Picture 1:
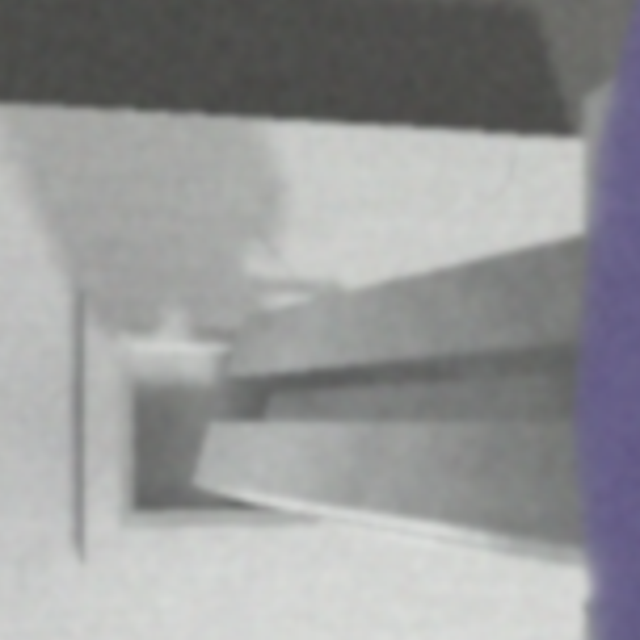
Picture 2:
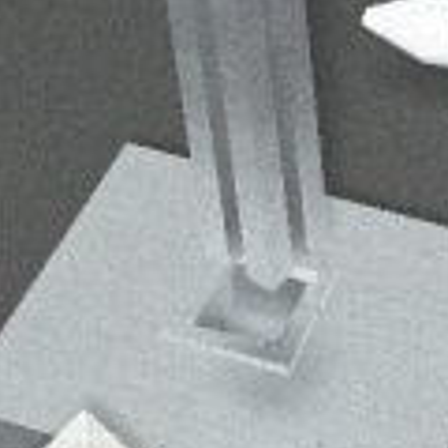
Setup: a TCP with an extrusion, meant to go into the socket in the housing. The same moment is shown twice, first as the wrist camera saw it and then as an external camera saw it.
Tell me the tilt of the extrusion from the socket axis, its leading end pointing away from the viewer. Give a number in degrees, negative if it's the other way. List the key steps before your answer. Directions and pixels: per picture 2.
Leading end at (267, 245)
50 mm back along its center line: (247, 86)
If it were straight, that would be at (256, 86)
The difference has a component of 1.1 px away from the viewer
At about 3.22 px/mm, that's 1.1 / 3.22 = 0.3 mm
Its back end leans asin(0.3 / 50) = 0° that way
Answer: 0
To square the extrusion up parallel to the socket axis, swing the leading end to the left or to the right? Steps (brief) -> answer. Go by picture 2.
Leading end at (267, 245)
50 mm back along its center line: (247, 86)
If it were straight, that would be at (256, 86)
The difference has a component of 9.9 px to the left
At about 4.67 px/mm, that's 9.9 / 4.67 = 2.1 mm
Its back end leans asin(2.1 / 50) = 2° that way, so its leading end points to the right
Answer: left
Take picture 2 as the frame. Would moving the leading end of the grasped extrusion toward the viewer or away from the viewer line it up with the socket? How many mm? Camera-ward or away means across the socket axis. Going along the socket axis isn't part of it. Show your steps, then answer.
Picture 2: leading end at (267, 245), socket at (251, 296)
Picture 1: leading end at (302, 425), socket at (221, 427)
Let g be the gap along the axis, d the offset away from picture 2's camera, and s the offset to the right in picture 2
s ≈ 4.5 mm
In picture 2 it looks 11.0 mm out along the axis: 0.66 g + 0.75 d = 11.0
In picture 1 it looks 0.2 mm across the axis (down is positive): -0.91 d - 0.4 s = 0.2
Solving: g = 19.2 mm, d = -2.2 mm
Answer: away, 2.2 mm
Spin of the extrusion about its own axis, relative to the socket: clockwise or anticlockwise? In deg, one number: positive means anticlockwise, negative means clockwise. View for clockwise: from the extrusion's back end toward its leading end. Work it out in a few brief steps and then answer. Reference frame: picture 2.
Across its leading end, its midline runs from (239, 273) to (295, 218)
Matched to the socket, that would run from (249, 277) to (284, 214)
So it's rolled about 17° clockwise
Answer: -17
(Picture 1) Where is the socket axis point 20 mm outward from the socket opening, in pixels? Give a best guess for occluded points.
(260, 425)
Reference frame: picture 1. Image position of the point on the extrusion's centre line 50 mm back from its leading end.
(419, 425)
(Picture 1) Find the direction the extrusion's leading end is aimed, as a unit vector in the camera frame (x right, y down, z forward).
[-0.38, 0.00, 0.93]
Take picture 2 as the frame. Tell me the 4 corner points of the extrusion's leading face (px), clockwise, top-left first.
(205, 254), (262, 201), (328, 236), (272, 292)
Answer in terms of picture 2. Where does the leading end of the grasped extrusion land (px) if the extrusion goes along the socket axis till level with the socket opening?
(271, 302)
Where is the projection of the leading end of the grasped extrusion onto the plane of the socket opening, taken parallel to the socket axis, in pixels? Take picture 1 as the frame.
(262, 426)
